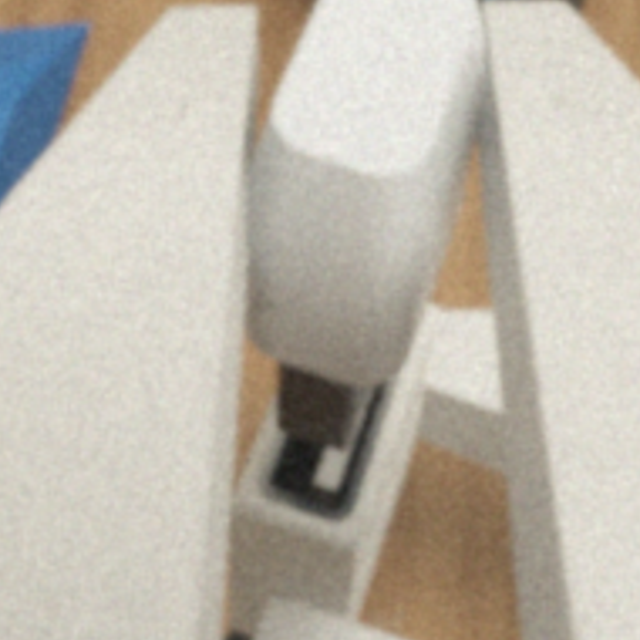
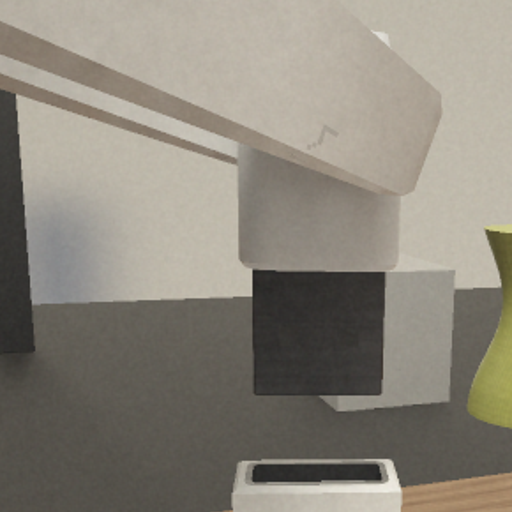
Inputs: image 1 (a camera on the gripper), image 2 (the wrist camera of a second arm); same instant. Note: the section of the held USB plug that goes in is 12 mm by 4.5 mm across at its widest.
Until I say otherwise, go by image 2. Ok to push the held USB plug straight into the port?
Yes. It's lined up and straight, so push it straight in.

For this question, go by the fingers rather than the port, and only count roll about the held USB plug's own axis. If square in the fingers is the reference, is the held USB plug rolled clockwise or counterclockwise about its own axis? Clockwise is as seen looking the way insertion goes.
clockwise
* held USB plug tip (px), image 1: (346, 343)
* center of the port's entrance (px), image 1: (340, 400)
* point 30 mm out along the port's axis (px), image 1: (366, 166)
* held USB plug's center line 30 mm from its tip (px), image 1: (376, 80)
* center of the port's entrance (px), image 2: (317, 473)
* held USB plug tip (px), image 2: (317, 389)
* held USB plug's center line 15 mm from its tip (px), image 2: (319, 231)
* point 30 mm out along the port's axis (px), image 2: (320, 157)
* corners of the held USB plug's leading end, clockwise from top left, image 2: (255, 383), (378, 383), (382, 396), (253, 396)
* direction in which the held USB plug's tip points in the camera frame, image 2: [-0.03, 0.97, 0.26]
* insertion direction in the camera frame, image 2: [-0.03, 0.97, 0.26]
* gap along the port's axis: 8.5 mm
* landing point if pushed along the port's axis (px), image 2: (317, 473)
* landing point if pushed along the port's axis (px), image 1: (340, 400)
